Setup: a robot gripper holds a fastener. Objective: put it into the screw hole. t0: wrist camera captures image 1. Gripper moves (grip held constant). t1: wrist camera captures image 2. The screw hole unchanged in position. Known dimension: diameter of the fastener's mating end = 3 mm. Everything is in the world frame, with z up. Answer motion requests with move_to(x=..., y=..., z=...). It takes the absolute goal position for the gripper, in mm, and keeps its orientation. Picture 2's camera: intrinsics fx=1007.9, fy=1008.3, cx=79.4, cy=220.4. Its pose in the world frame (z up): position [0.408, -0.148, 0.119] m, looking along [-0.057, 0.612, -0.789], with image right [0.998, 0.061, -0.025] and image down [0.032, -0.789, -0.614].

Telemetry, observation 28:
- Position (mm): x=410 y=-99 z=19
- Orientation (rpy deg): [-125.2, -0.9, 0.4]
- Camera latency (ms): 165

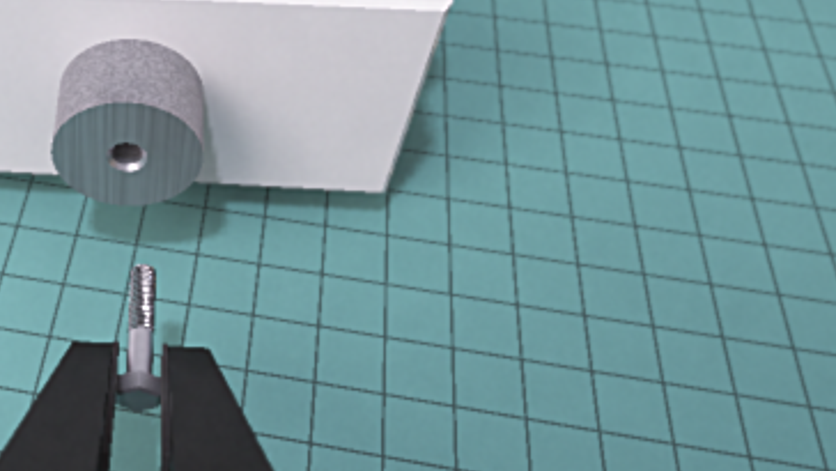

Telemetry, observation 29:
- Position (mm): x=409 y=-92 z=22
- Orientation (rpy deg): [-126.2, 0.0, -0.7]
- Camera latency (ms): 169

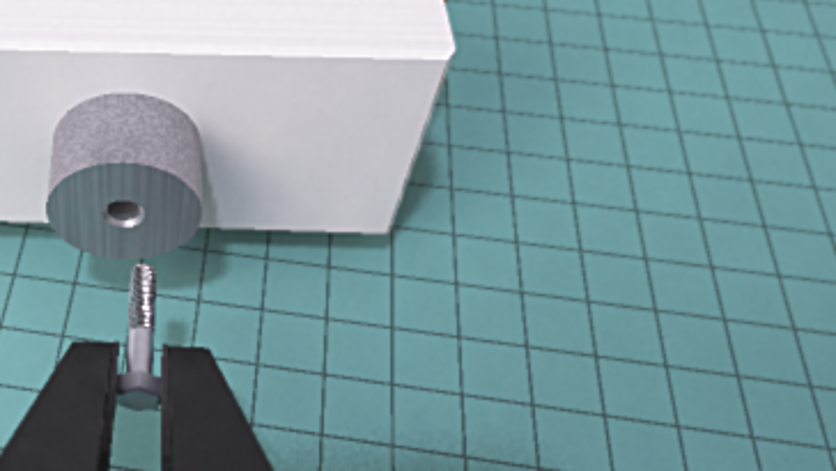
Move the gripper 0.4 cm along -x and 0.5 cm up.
move_to(x=405, y=-92, z=27)

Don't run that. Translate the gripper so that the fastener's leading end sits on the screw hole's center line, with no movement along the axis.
move_to(x=406, y=-92, z=22)

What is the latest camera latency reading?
169 ms
